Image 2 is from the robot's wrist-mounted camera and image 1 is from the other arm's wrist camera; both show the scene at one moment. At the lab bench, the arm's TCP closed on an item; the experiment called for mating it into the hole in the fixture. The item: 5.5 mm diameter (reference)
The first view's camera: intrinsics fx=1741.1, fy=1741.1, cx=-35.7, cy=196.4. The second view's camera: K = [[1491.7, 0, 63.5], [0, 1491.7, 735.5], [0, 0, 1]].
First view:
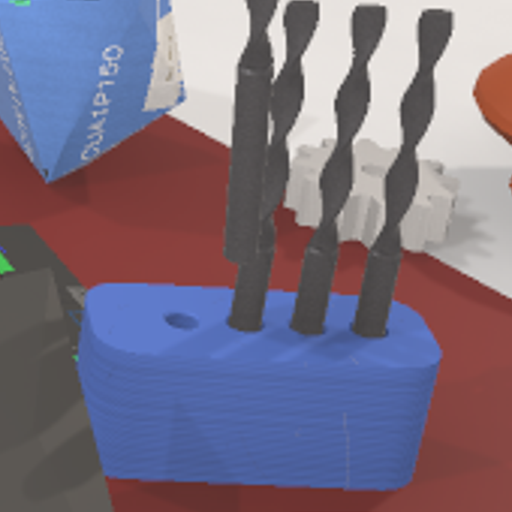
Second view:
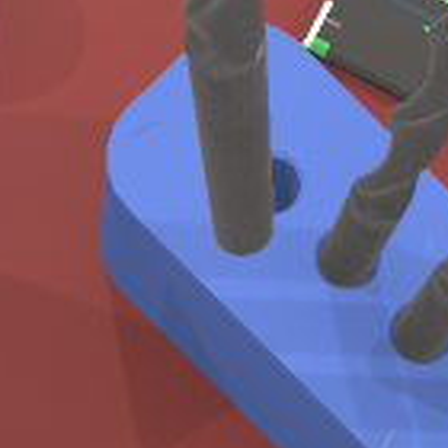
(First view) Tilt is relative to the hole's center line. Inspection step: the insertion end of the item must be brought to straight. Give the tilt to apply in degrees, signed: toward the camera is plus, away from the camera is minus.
8°
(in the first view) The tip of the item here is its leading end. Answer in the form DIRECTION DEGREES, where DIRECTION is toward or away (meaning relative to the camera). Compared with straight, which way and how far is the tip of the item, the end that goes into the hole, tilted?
away 8
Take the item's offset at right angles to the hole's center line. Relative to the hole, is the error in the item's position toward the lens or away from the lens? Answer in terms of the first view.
Toward the lens
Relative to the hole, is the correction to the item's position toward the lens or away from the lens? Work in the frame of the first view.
Away from the lens
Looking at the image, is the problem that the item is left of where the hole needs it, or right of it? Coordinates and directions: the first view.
It's right of it.
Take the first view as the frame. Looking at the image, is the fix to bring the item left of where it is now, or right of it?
The fix is to bring it left.
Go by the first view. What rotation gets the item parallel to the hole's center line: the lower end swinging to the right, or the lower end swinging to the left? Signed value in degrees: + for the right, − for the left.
-5
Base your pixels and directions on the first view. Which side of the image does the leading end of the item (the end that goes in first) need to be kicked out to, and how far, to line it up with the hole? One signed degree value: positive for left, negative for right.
5°
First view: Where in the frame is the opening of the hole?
[182, 319]
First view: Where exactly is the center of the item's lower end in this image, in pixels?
[240, 257]
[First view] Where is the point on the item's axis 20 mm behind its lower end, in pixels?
[249, 148]
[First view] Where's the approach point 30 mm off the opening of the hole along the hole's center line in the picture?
[209, 159]
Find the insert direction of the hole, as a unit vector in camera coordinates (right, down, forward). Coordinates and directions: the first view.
[-0.09, 0.90, 0.42]
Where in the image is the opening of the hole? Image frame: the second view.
[272, 183]
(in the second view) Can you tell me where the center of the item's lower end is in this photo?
[243, 228]
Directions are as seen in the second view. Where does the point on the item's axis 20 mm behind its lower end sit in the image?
[234, 130]
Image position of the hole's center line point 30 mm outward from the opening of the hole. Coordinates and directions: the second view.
[323, 36]
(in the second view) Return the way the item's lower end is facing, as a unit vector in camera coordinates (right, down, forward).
[0.16, 0.04, 0.99]
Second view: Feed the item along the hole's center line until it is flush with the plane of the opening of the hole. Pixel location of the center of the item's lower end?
[222, 295]
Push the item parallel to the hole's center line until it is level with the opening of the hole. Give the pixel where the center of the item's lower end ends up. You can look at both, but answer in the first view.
[222, 356]
